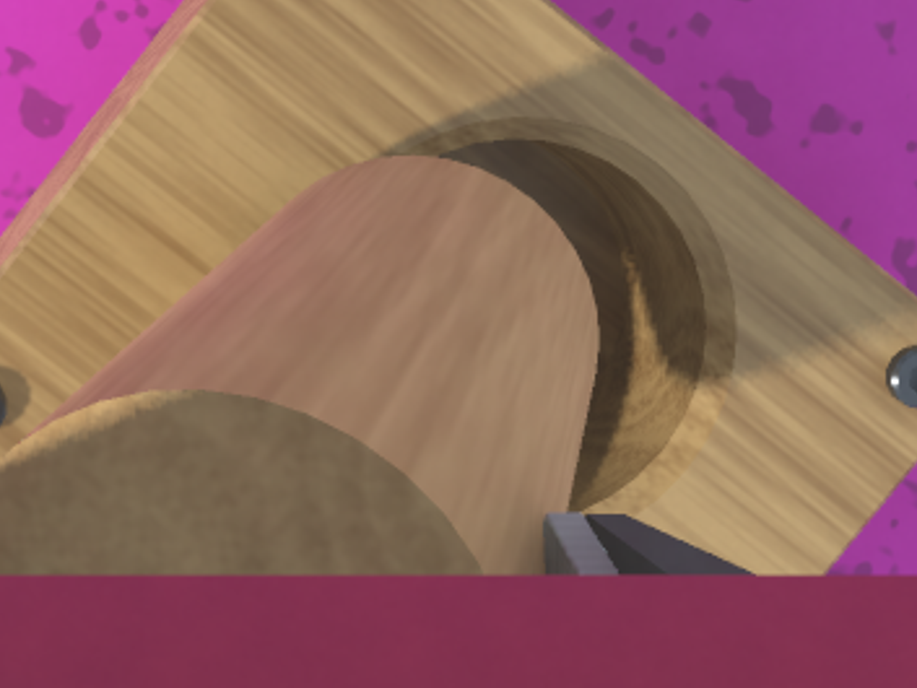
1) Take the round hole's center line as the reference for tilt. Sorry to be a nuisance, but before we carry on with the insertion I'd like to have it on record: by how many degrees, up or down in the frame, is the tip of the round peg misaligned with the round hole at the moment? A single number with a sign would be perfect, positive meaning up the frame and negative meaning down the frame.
+5.4°

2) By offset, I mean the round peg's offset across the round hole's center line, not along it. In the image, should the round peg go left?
No

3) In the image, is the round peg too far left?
Yes

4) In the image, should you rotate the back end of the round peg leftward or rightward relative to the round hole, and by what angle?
Rightward, 19.5°

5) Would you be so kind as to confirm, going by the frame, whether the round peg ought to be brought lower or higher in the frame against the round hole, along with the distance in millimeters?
Lower, 2 mm

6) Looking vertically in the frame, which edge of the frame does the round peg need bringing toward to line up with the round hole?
The bottom edge

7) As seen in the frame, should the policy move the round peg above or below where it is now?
Below
